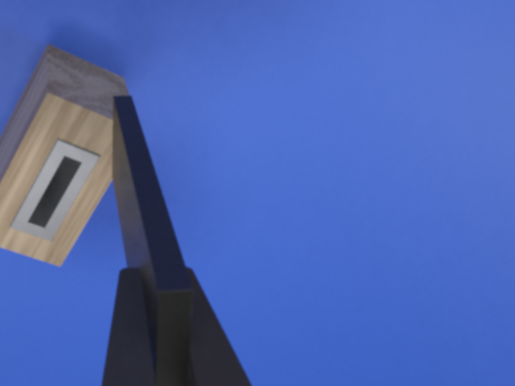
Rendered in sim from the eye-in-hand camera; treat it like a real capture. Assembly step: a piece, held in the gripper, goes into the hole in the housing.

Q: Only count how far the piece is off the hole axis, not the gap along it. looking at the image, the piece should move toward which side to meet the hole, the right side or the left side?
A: the left side
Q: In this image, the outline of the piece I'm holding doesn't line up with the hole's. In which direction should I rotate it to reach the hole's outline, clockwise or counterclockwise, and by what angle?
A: Clockwise, 27°.
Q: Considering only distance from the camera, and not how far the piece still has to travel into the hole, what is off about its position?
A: It is too close to the camera
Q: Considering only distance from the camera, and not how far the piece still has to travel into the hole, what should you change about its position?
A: Move it farther from the camera
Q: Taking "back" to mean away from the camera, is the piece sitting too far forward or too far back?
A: too far forward
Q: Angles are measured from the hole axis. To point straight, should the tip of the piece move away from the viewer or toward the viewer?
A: toward
